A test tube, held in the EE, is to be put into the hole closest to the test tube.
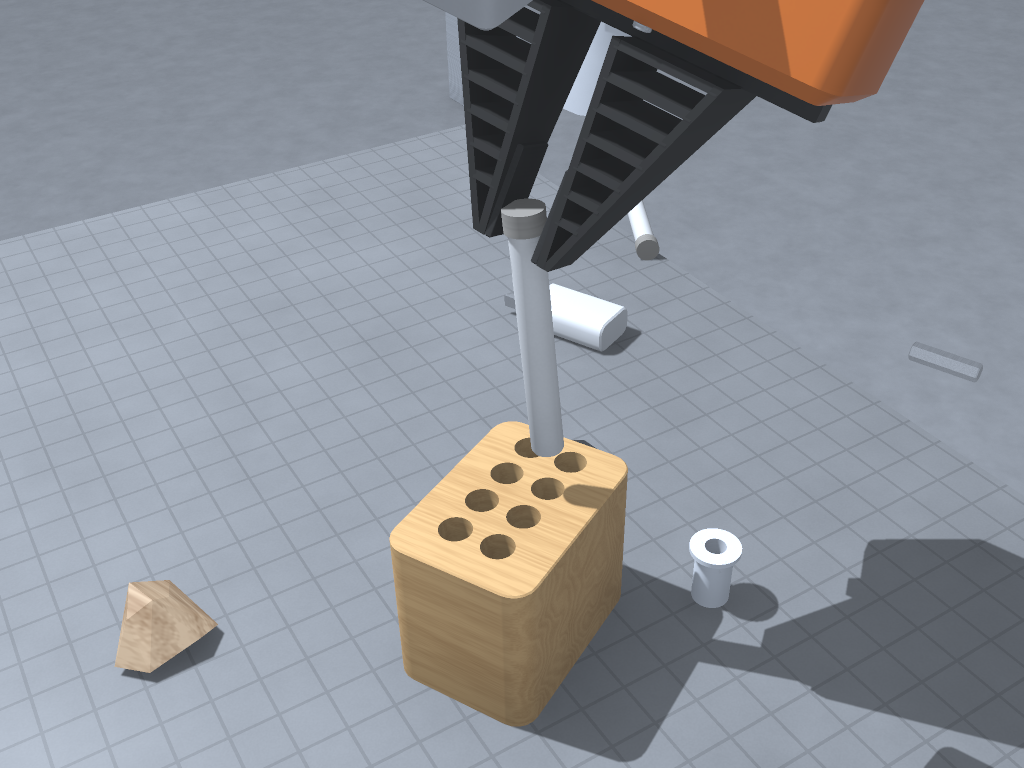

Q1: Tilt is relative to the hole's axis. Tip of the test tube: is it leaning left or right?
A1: Right.
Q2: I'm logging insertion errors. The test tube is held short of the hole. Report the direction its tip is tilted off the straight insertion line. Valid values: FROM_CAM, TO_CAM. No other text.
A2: TO_CAM
